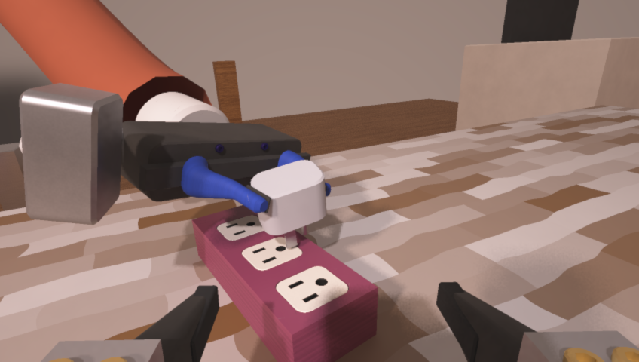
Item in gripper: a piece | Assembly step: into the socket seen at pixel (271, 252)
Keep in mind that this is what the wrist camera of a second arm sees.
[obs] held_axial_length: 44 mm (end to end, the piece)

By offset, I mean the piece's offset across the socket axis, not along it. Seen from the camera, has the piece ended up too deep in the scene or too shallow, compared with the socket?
Too deep
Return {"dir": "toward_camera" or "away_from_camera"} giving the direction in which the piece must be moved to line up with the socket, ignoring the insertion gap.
{"dir": "toward_camera"}
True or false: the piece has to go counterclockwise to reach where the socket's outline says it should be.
True.
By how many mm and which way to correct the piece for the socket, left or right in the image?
14.8 mm left
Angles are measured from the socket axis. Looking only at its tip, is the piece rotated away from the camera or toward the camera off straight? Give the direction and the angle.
Away from the camera, 16.4°
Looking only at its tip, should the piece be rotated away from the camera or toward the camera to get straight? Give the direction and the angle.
Toward the camera, 16.4°
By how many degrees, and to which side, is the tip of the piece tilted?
3.8° to the right
